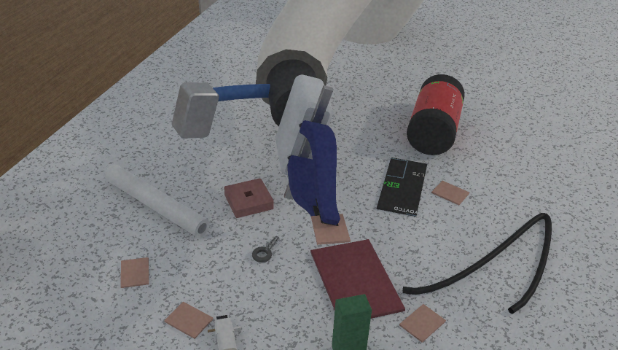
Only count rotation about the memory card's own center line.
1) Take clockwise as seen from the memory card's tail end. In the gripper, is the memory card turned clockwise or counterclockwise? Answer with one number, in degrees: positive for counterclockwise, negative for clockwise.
-18
